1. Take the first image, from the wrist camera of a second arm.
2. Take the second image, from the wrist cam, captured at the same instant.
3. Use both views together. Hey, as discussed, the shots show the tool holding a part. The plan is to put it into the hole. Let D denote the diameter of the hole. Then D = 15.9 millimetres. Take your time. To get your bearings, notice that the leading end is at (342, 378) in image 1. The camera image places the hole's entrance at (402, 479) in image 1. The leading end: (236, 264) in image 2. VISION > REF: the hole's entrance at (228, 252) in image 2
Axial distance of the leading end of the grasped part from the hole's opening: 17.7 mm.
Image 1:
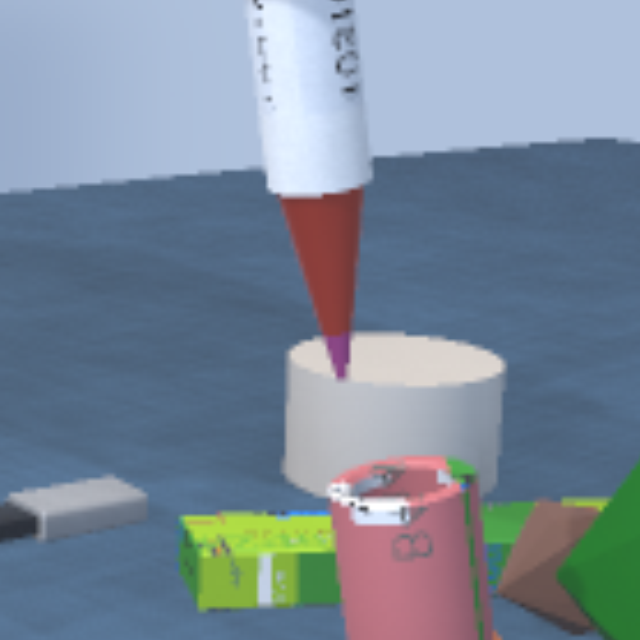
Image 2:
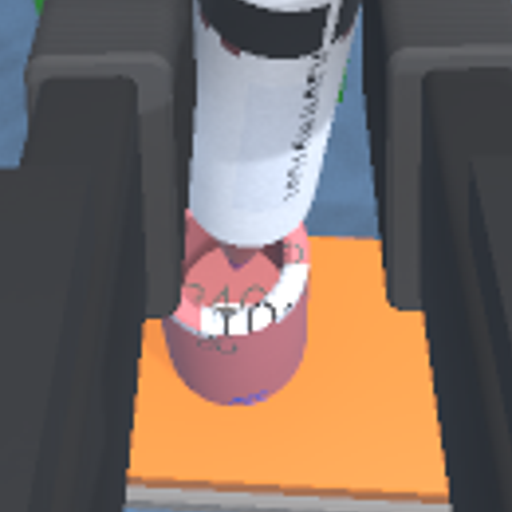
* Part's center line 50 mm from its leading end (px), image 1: (304, 43)
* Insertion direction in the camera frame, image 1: [0.12, 0.97, 0.23]
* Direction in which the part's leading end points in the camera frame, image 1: [0.10, 0.95, 0.31]
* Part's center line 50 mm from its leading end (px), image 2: (259, 112)
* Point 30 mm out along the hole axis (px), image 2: (220, 175)
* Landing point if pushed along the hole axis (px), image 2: (240, 305)
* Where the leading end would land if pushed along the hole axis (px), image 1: (356, 491)
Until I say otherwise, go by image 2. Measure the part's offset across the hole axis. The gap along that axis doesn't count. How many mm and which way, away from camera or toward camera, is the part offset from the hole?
7.5 mm toward the camera.
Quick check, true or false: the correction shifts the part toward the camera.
False
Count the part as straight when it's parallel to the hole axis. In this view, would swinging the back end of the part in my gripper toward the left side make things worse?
No
